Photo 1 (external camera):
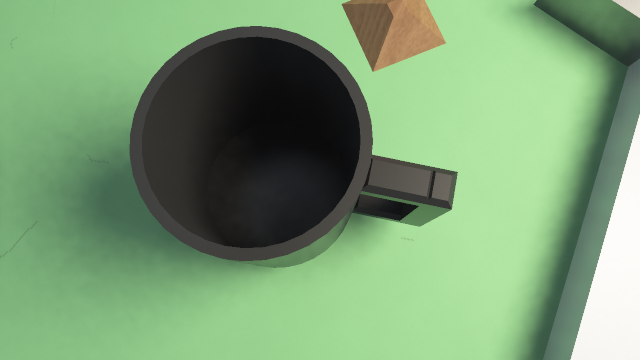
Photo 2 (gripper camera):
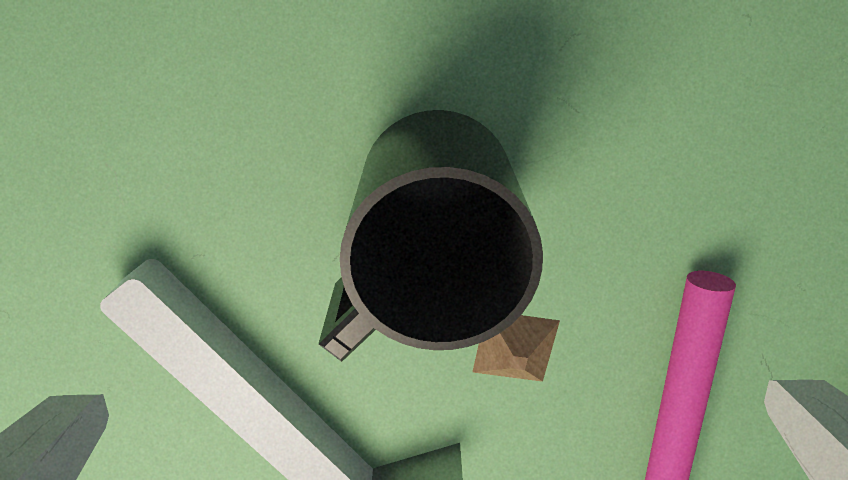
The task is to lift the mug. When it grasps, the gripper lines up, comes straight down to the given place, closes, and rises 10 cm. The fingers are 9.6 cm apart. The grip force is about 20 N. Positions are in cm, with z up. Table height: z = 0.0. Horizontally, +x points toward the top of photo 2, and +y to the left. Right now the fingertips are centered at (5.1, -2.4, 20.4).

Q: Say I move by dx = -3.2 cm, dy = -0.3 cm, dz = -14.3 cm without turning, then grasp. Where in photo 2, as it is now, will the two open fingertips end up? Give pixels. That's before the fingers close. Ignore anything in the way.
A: (308, 229) and (565, 223)

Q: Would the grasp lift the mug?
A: Yes.
